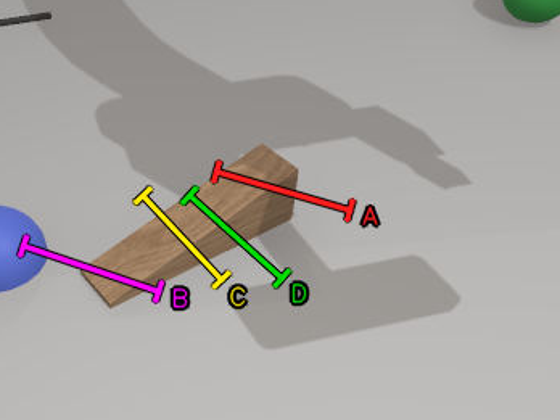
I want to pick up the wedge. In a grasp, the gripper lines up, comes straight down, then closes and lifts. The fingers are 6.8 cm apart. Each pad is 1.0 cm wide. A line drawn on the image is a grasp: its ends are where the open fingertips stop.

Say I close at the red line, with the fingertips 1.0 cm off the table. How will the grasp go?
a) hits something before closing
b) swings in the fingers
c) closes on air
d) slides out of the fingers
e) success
d
